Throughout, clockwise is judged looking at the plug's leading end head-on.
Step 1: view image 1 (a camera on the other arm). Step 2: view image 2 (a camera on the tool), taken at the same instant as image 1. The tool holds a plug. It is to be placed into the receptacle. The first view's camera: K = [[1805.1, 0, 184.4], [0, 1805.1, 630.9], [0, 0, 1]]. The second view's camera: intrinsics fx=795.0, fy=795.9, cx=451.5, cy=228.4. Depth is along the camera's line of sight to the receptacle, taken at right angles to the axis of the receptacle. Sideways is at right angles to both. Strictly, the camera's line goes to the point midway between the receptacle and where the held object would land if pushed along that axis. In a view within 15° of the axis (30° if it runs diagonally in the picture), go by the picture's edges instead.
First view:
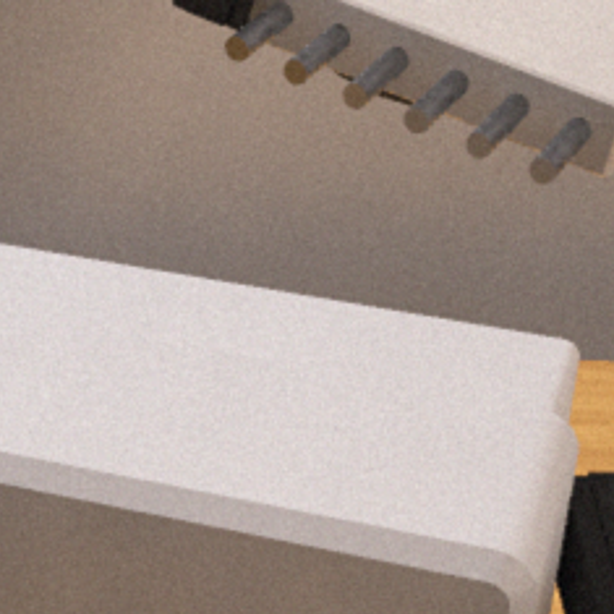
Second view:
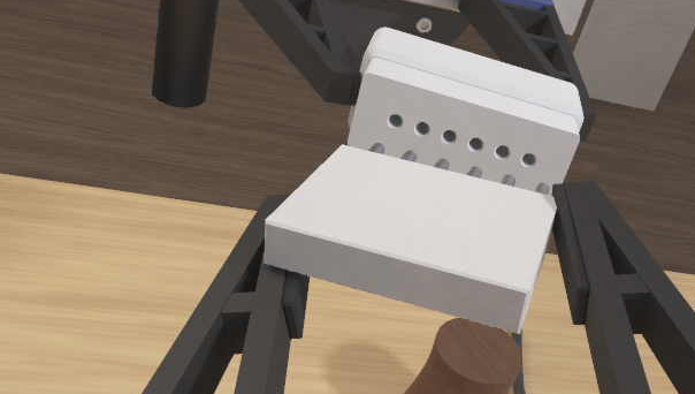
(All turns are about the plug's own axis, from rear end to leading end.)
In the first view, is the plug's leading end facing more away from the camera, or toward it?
toward
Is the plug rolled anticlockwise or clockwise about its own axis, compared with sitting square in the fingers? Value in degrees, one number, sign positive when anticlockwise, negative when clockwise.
10
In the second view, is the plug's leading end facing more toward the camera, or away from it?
away
